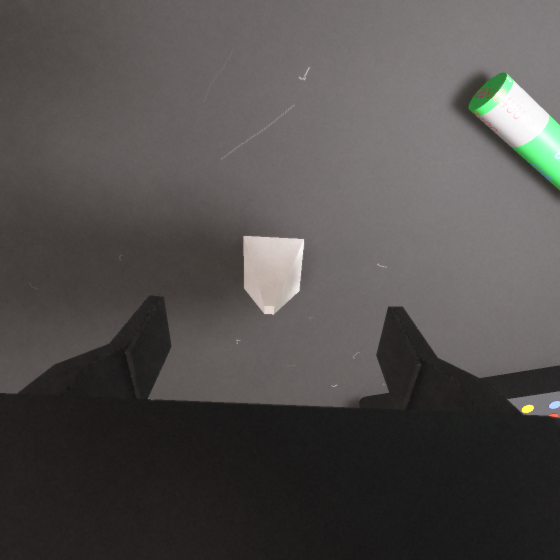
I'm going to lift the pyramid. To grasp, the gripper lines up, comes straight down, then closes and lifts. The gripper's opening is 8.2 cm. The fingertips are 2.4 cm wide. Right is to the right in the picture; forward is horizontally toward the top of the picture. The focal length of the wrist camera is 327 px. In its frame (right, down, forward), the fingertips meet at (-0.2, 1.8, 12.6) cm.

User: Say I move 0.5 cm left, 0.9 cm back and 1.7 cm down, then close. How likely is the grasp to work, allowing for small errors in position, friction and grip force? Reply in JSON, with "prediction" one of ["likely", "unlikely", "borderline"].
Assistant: {"prediction": "borderline"}

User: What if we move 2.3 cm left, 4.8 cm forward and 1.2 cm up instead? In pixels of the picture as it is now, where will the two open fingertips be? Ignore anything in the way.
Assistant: (46, 207) and (337, 220)

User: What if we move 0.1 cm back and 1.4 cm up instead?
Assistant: (156, 348) and (391, 358)
